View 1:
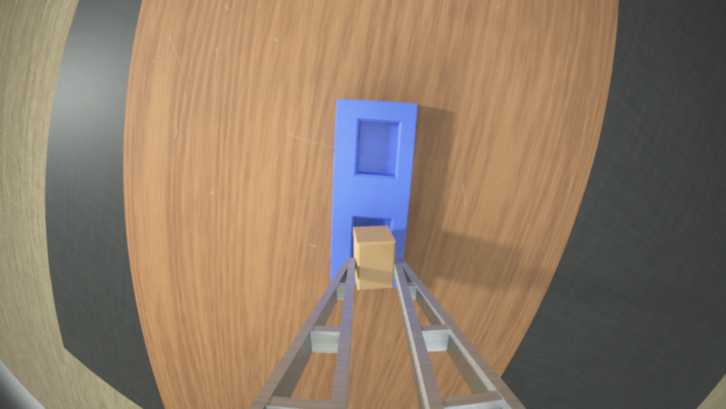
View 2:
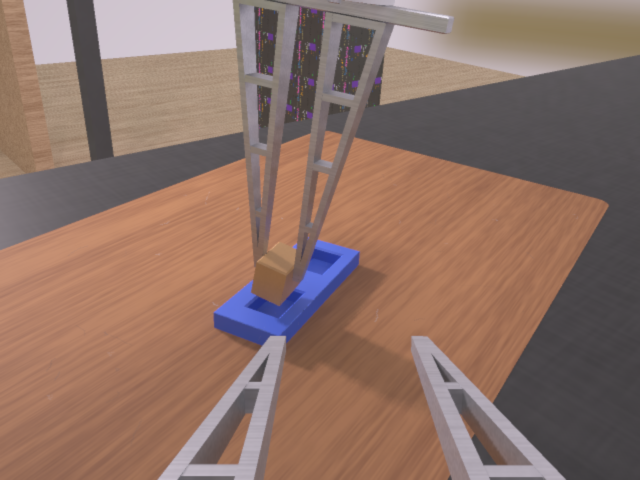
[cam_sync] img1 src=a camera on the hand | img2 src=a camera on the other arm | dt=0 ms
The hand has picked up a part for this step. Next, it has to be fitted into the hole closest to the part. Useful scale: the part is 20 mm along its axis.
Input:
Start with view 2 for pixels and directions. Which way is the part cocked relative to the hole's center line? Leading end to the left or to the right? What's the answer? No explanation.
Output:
Left

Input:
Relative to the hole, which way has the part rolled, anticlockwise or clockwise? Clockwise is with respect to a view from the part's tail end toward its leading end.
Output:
Anticlockwise

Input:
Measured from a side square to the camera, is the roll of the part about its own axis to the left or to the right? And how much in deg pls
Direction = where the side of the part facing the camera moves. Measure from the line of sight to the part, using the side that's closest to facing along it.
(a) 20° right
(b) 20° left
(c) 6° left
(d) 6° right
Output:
b

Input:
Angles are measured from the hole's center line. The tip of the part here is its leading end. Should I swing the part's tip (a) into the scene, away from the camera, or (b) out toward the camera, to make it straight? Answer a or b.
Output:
b
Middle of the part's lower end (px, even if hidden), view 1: [370, 247]
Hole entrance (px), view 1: [370, 242]
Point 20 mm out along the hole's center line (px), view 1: [368, 260]
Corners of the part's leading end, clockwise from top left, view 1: [355, 227], [385, 226], [384, 266], [355, 268]
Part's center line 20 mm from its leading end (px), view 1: [376, 266]
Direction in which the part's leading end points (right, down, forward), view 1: [-0.11, -0.29, 0.95]
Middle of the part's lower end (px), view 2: [275, 289]
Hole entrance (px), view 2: [275, 299]
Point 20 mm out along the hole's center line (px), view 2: [276, 265]
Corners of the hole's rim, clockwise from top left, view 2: [246, 306], [273, 282], [303, 292], [278, 317]
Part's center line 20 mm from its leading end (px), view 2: [282, 257]
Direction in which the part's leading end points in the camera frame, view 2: [-0.22, 0.82, 0.53]
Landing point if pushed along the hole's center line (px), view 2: [275, 299]
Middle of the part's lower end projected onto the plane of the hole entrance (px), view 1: [370, 243]

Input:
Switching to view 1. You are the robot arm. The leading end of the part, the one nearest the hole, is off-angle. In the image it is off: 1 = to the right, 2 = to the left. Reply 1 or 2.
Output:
2

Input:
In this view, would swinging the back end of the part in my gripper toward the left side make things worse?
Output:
No
